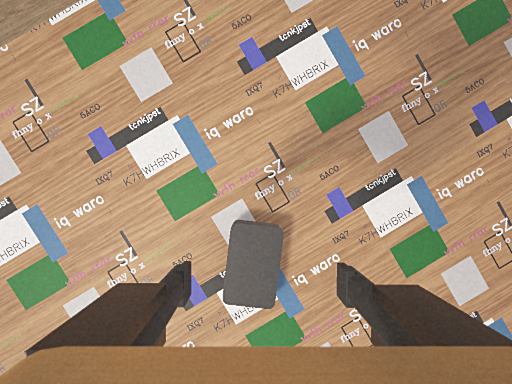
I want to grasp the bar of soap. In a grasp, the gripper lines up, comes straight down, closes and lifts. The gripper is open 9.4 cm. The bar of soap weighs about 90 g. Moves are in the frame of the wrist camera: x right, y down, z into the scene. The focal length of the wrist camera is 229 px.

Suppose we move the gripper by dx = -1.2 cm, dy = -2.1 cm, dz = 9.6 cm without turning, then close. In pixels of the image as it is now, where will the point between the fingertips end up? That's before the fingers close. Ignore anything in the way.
(249, 224)

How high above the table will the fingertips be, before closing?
1.1 cm

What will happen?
It's held firmly, and lifts cleanly.

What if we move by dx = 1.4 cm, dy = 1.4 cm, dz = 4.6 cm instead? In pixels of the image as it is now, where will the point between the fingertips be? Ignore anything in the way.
(279, 274)

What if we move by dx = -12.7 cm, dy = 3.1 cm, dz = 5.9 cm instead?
(121, 287)

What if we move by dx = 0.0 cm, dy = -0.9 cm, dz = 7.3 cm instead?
(261, 240)

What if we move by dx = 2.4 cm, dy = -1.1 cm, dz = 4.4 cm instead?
(291, 245)
